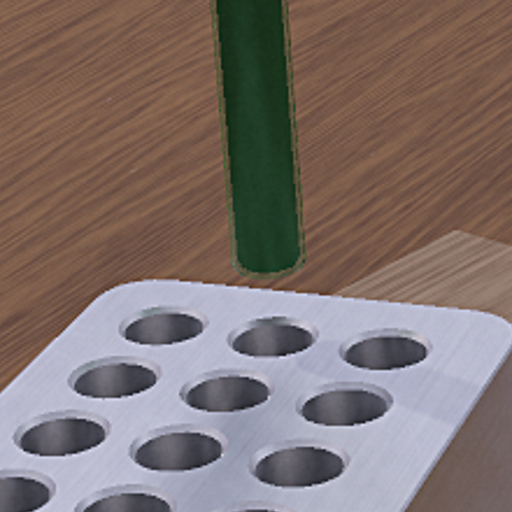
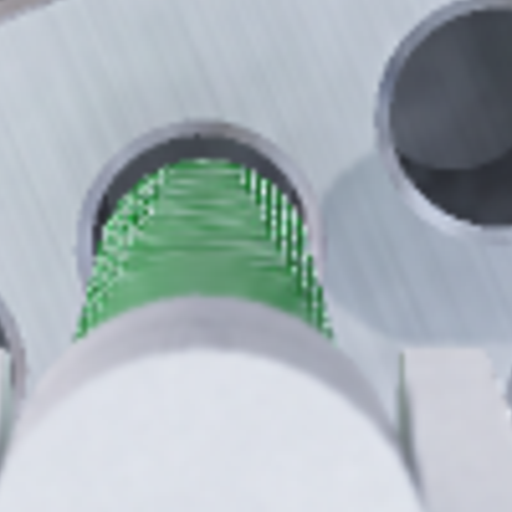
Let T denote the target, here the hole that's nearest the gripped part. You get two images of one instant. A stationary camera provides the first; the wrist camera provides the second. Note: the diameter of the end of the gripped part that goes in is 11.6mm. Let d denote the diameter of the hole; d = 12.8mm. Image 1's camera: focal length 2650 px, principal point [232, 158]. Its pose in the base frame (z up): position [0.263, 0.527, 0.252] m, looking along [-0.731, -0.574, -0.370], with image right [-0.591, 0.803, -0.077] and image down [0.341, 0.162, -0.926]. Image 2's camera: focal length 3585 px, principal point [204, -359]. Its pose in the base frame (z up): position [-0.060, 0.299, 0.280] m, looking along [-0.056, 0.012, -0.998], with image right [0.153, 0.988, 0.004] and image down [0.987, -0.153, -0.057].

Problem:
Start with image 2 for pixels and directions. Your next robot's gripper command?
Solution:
It's lined up and straight, so slide it straight in.
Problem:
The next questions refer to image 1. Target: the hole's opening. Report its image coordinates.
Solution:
[272, 336]
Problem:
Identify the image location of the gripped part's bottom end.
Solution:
[269, 266]
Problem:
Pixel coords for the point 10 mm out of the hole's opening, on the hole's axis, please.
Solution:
[268, 279]
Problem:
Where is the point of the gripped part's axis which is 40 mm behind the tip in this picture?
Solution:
[250, 23]
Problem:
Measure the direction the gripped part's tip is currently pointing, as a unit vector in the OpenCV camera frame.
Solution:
[0.08, 0.93, 0.36]
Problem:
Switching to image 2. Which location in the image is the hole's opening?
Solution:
[201, 246]
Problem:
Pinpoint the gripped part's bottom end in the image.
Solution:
[204, 265]
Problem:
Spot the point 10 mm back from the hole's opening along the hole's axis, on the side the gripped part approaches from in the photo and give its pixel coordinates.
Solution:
[201, 266]
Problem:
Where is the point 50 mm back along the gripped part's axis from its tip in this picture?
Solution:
[204, 402]
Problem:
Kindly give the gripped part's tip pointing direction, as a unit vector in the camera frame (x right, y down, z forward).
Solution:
[0.00, 0.06, 1.00]
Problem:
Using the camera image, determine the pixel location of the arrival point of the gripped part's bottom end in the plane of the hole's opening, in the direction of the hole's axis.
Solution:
[204, 240]
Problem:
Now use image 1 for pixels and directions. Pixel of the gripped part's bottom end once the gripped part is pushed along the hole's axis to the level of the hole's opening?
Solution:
[274, 336]
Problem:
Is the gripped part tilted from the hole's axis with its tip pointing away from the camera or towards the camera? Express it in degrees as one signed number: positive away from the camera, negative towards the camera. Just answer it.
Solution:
0
